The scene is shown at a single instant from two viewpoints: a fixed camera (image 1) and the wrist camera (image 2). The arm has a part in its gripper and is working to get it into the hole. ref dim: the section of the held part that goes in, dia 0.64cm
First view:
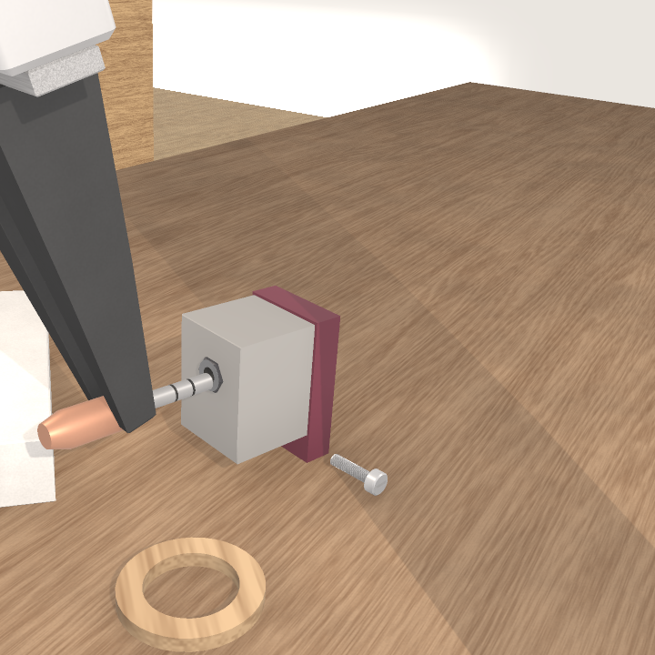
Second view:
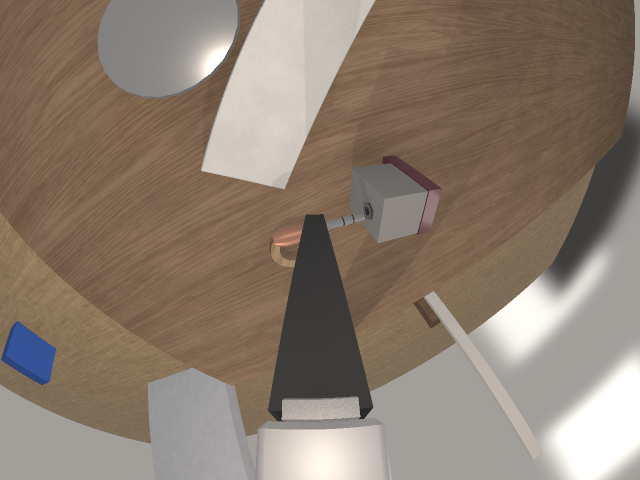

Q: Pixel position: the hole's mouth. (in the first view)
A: (208, 375)
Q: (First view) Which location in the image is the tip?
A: (209, 380)
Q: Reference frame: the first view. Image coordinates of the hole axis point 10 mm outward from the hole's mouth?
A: (186, 382)
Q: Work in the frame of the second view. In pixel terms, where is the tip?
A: (363, 215)
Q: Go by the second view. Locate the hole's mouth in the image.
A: (367, 211)
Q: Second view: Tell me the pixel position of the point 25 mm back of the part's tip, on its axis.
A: (331, 224)
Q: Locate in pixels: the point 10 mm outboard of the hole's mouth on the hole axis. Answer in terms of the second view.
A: (354, 213)
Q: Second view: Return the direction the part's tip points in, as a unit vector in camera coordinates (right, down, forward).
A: [0.94, -0.26, 0.24]
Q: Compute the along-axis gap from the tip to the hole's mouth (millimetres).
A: 2.3
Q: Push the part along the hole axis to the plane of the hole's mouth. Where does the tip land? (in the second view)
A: (366, 215)
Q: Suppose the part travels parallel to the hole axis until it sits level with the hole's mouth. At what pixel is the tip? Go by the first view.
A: (214, 378)
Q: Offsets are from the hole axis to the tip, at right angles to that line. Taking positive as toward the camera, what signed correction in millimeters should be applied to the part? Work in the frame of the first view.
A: -3.0 mm
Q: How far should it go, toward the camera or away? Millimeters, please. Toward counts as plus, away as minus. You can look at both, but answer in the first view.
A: -3.0 mm
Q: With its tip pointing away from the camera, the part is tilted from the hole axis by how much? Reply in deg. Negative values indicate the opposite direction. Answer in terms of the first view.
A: +2
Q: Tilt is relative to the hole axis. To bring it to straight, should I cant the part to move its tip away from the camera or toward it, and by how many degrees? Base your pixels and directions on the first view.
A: Tip toward the camera, 2°
